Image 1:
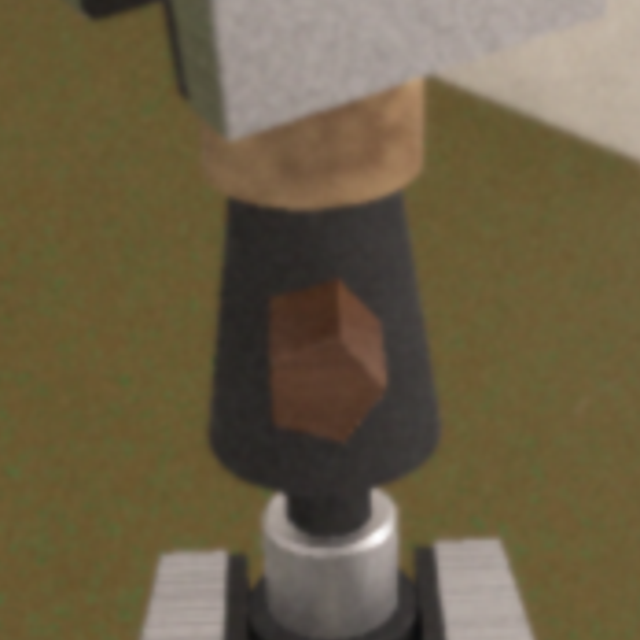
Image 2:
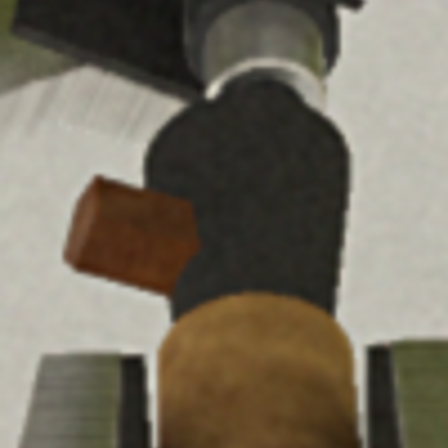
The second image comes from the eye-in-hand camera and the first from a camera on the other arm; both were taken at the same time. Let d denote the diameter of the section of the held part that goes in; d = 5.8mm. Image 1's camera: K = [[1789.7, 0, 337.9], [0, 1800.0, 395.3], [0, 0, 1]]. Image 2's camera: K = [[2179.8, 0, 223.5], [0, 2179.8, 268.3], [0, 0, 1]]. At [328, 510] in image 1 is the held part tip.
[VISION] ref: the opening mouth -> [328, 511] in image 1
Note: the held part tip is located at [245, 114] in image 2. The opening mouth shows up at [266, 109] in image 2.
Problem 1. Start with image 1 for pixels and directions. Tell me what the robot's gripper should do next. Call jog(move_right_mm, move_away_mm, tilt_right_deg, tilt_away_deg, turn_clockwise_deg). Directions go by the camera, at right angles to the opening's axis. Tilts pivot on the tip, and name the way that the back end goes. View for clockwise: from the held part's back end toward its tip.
jog(0.0, 1.8, 0, 0, 0)

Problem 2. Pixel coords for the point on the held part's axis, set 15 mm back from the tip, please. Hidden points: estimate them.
[319, 313]

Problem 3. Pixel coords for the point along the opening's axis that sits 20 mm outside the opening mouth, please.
[317, 247]

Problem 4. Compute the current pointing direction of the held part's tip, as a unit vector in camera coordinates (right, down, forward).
[0.03, 0.85, 0.52]

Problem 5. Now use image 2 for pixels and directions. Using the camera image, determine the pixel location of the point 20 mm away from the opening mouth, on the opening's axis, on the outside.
[276, 298]

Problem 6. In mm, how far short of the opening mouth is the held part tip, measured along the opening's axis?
1.4 mm

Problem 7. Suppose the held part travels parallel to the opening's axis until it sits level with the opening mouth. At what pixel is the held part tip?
[244, 102]

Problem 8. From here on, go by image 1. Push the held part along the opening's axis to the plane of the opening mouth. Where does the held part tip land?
[328, 526]
